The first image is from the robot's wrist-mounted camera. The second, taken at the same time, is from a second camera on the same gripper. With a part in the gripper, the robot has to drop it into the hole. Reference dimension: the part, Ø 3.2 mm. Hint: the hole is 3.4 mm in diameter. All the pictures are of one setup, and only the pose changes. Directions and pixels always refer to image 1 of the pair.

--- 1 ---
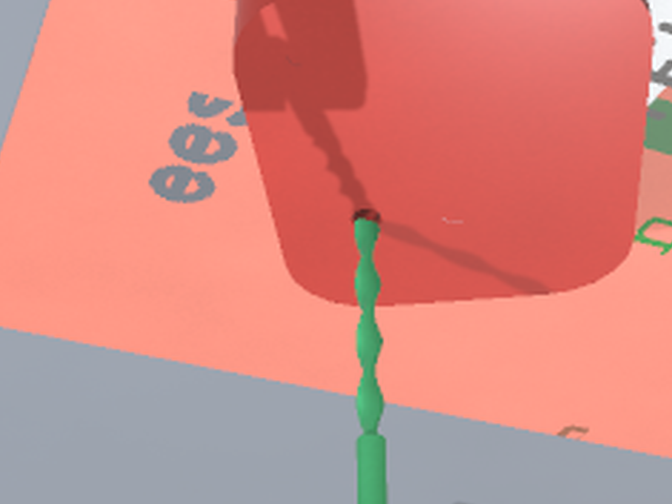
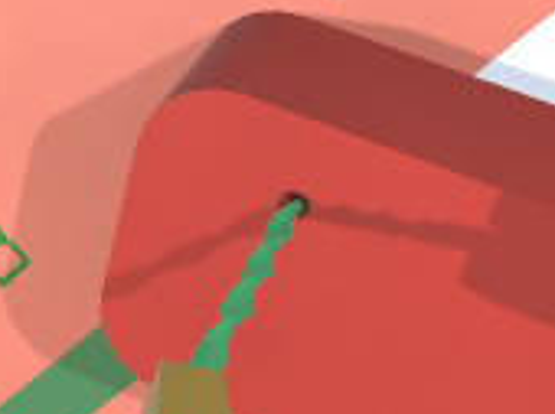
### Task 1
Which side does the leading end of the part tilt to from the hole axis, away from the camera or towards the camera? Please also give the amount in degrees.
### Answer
0.0 degrees

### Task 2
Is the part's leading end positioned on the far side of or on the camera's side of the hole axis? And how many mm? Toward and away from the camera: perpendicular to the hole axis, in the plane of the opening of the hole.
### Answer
0.0 mm

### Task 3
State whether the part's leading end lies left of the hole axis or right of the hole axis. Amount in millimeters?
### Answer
0.0 mm

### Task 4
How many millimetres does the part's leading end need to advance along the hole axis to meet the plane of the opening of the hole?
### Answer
0.8 mm

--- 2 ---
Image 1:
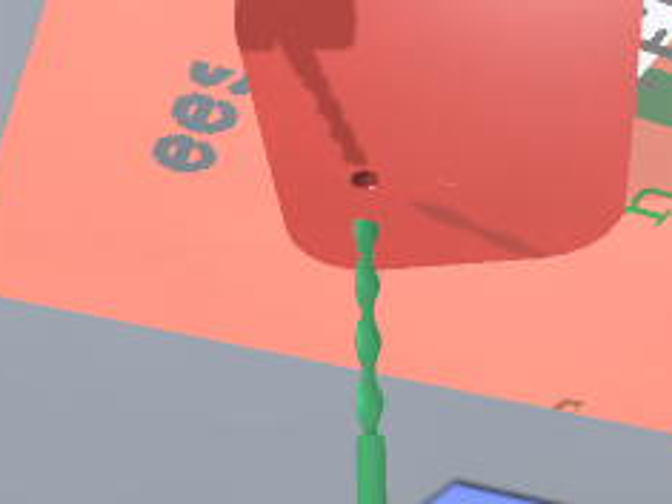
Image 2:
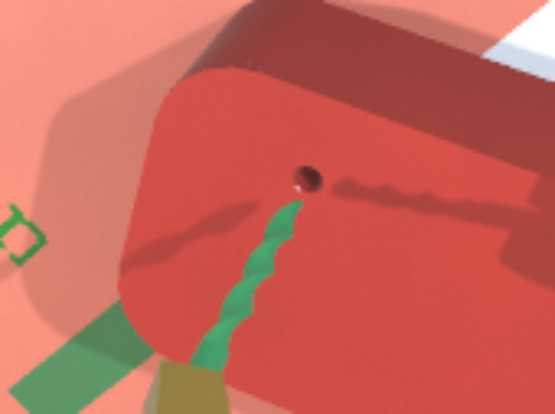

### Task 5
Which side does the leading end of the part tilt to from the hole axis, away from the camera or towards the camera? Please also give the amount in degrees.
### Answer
Towards, 0.1 degrees

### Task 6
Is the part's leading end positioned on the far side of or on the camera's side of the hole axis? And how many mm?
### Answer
Camera's side, 0.1 mm

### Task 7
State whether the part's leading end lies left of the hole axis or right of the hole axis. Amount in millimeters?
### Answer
0.0 mm

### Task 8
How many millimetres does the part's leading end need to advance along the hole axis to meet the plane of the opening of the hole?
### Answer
6.8 mm
